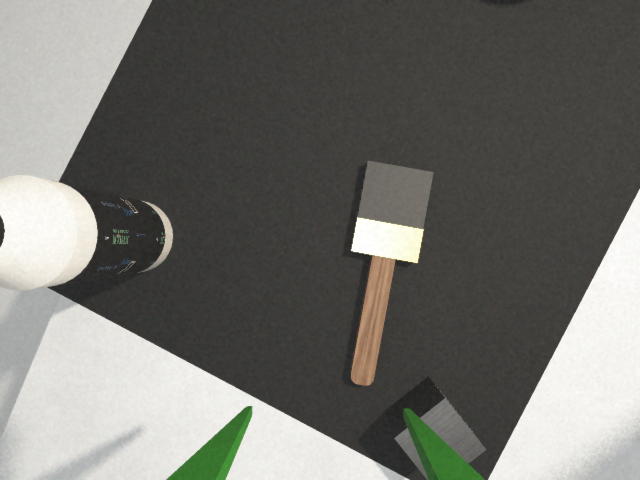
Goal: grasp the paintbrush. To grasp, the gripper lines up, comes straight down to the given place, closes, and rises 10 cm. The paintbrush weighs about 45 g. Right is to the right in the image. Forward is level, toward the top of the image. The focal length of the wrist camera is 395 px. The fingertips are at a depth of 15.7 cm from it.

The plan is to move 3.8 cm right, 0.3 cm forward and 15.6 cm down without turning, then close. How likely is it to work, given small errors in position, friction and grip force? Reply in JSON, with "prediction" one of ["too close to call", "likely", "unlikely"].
{"prediction": "likely"}

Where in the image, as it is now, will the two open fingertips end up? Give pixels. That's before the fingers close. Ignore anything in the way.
[337, 323] and [413, 324]

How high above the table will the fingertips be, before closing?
0.5 cm

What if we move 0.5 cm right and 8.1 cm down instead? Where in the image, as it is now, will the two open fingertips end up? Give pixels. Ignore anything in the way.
[285, 353] and [385, 354]

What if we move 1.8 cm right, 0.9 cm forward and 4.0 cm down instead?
[304, 359] and [425, 361]

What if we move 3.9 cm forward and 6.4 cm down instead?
[274, 293] and [381, 294]
